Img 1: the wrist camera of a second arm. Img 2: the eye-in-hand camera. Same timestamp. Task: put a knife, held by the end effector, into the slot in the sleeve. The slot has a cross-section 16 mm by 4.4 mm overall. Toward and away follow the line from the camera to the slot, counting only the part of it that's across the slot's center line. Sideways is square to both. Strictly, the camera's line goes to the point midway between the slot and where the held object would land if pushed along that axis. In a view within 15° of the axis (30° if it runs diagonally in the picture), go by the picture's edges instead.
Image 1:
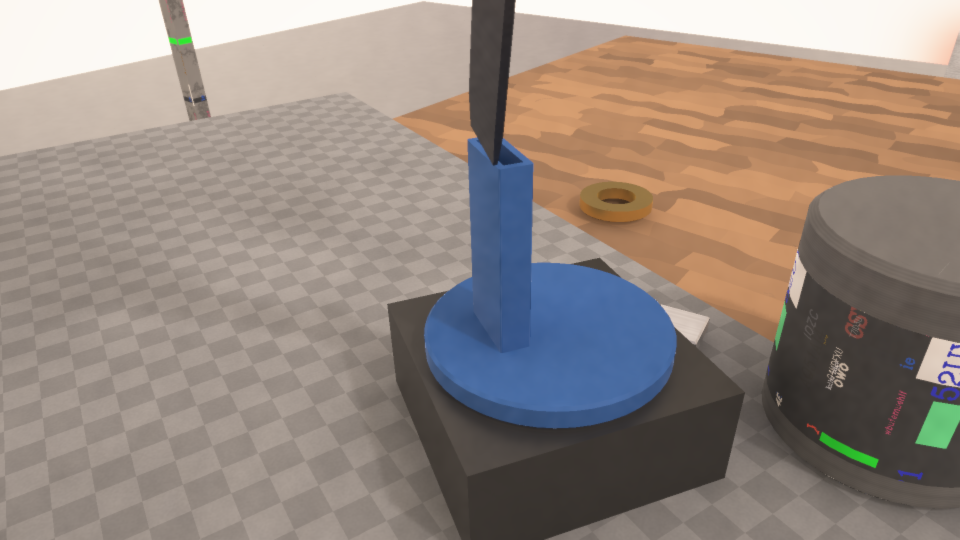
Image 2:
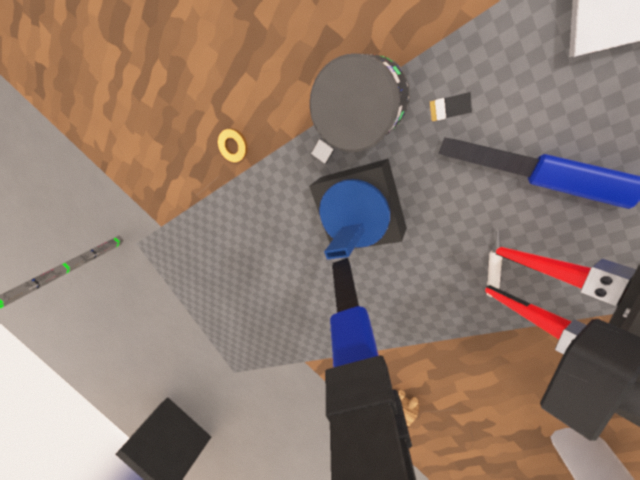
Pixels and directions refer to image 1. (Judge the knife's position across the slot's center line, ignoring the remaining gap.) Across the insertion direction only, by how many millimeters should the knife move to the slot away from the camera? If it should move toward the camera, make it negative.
+4.2 mm
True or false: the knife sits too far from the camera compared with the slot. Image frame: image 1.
False
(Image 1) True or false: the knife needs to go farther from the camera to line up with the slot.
True
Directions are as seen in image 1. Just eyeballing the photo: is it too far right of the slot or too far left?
It's too far left.
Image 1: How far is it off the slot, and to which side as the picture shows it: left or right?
3.1 mm to the left
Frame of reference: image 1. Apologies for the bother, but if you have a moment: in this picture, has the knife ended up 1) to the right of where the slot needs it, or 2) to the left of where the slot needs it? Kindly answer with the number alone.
2
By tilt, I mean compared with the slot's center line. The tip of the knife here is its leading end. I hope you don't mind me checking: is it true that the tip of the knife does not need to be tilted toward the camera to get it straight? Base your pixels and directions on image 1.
No
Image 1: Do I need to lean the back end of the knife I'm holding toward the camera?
No.
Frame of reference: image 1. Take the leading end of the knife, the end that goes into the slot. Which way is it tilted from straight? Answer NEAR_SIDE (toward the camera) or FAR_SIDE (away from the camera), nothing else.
FAR_SIDE
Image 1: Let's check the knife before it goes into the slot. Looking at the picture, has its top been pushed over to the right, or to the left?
Right
